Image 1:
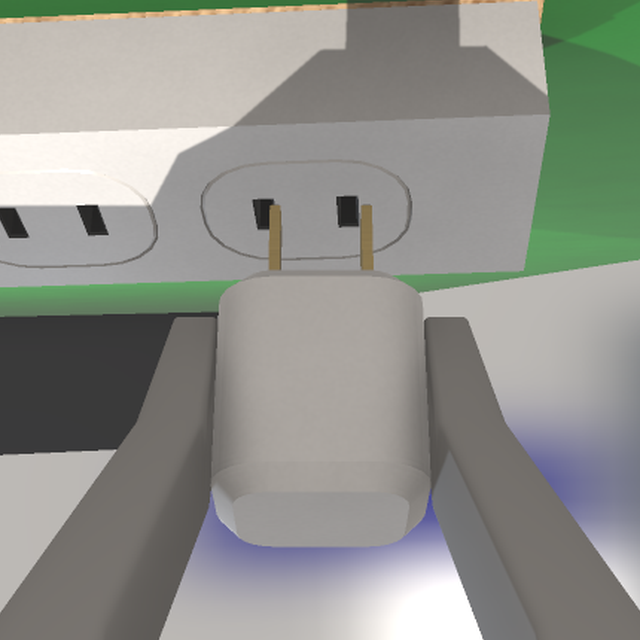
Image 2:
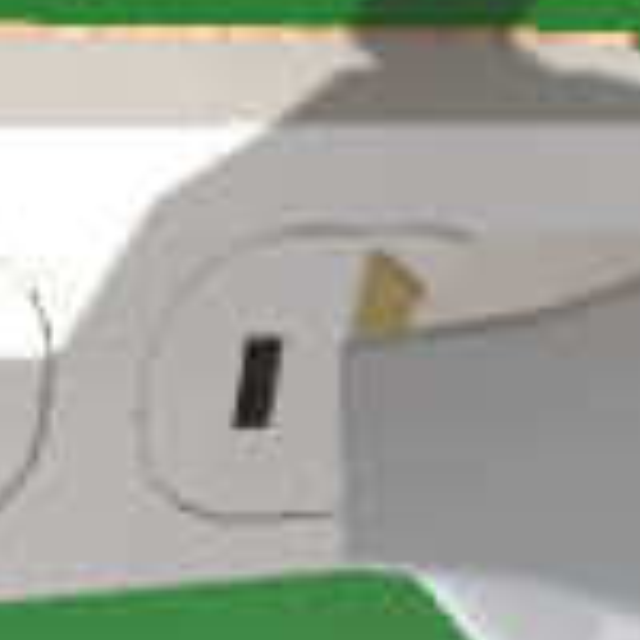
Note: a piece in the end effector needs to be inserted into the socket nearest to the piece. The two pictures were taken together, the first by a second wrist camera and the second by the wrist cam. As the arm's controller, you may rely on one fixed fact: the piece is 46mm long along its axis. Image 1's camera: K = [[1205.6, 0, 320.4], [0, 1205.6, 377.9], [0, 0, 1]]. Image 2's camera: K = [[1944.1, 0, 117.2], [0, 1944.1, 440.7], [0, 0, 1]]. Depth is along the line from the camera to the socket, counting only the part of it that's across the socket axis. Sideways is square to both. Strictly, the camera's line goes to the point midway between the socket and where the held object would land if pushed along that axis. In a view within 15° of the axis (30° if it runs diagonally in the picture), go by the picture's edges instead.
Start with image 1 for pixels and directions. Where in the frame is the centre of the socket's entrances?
(306, 213)
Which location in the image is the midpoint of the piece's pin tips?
(320, 216)
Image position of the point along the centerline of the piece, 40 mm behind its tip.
(320, 477)
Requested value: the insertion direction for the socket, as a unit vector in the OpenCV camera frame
[0.00, -0.89, 0.46]
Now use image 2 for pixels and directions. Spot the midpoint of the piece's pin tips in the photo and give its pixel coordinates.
(442, 290)
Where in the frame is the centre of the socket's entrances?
(331, 378)
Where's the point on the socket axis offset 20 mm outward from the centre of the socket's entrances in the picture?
(449, 505)
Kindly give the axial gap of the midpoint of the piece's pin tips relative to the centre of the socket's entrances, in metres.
0.0088 m
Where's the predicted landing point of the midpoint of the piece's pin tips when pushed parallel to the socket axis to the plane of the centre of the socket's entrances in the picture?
(389, 243)
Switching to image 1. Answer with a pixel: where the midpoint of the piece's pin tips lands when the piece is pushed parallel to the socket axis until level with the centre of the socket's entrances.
(320, 166)
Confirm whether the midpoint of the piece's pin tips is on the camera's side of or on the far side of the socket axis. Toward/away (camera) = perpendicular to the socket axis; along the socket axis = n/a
Camera's side
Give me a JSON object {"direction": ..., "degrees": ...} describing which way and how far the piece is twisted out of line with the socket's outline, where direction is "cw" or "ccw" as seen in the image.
{"direction": "cw", "degrees": 3}
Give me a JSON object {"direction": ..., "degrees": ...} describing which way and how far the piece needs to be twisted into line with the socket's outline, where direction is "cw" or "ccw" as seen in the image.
{"direction": "ccw", "degrees": 3}
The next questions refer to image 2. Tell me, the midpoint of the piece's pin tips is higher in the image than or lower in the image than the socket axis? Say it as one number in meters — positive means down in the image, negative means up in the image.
-0.0106
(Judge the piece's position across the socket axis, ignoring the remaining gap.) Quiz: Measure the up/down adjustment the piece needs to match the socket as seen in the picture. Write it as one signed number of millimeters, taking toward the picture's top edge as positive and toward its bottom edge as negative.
-10.6 mm
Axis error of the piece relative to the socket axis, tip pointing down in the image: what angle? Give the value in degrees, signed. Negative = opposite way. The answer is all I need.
0
